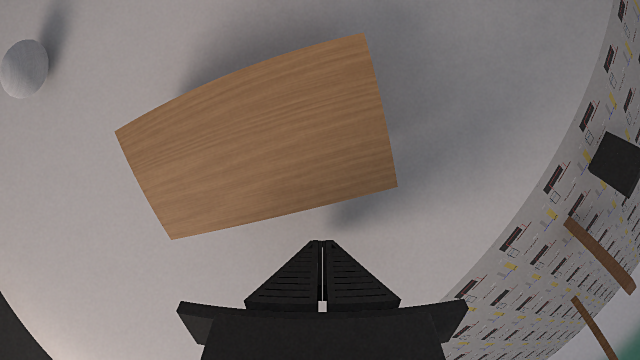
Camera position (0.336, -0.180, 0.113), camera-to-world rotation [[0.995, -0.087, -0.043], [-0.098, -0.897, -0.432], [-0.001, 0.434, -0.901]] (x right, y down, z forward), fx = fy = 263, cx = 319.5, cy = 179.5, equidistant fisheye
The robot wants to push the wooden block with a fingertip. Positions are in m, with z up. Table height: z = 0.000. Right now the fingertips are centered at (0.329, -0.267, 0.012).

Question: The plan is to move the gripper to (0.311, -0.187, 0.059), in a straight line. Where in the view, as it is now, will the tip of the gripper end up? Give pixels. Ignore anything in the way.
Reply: (209, 114)

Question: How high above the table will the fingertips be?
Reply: 0.059 m

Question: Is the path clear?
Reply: No.

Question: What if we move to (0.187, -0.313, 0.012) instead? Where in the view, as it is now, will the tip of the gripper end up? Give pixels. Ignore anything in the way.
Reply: (143, 295)

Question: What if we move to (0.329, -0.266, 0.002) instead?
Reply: (321, 234)

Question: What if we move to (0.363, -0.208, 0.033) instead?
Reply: (407, 144)

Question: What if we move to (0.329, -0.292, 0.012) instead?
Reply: (326, 281)

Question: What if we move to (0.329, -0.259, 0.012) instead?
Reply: (320, 237)

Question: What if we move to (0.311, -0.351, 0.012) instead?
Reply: (308, 335)
